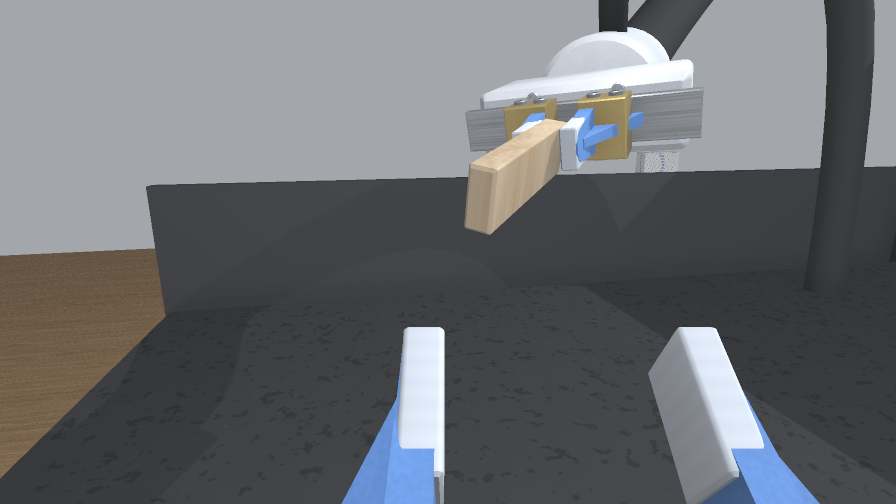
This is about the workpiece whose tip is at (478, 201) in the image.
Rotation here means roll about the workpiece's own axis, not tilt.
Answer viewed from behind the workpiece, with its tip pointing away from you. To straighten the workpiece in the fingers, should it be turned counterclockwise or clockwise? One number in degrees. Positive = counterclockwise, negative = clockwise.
-14

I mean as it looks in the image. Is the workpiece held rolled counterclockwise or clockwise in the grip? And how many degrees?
14° clockwise

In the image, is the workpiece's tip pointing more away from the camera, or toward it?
toward

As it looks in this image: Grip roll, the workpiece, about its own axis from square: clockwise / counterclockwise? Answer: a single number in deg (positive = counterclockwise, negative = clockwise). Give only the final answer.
-14

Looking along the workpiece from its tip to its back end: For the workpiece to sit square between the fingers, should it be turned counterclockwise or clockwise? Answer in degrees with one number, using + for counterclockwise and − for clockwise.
+14
